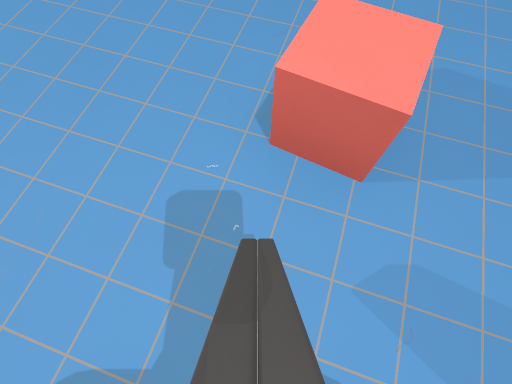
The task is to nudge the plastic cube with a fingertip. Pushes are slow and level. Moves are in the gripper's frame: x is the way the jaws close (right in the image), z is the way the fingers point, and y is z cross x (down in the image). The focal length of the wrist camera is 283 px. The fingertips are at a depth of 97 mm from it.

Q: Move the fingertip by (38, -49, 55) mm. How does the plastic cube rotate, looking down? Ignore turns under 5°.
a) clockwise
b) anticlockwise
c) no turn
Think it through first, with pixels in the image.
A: The push goes from (257, 257) to (341, 93).
In the image, it goes mostly up.
The center of mass is at (344, 93). Projected to the push's height, it's at (349, 79).
The push's line passes through the center of mass.
Pushing up, through the center of mass, slides it with almost no turn.
Answer: c

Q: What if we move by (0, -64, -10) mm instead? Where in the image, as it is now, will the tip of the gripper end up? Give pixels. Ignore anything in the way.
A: (256, 45)

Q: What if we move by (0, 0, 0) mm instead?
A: (257, 257)
